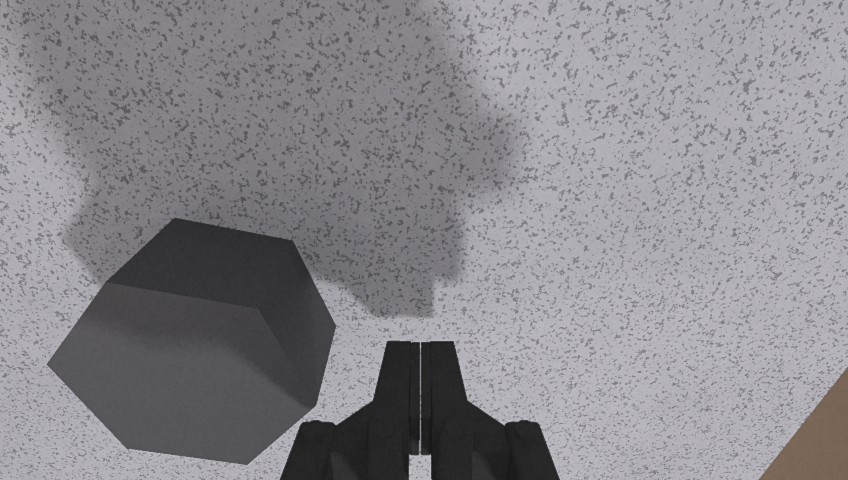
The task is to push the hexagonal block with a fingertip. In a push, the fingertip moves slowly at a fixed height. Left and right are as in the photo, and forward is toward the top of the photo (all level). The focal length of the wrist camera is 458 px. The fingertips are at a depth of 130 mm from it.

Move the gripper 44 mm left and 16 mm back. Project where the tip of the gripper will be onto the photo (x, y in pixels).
(274, 400)

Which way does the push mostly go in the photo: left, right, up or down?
left

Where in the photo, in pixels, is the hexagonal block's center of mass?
(211, 342)

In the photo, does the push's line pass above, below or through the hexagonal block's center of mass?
Below it

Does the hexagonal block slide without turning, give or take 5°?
No

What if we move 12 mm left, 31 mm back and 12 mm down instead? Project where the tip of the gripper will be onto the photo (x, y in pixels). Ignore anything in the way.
(386, 403)

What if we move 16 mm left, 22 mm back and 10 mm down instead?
(372, 388)

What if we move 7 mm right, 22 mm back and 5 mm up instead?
(444, 426)

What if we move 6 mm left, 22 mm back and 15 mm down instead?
(402, 377)

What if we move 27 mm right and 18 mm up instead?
(526, 411)

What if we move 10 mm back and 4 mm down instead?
(420, 377)
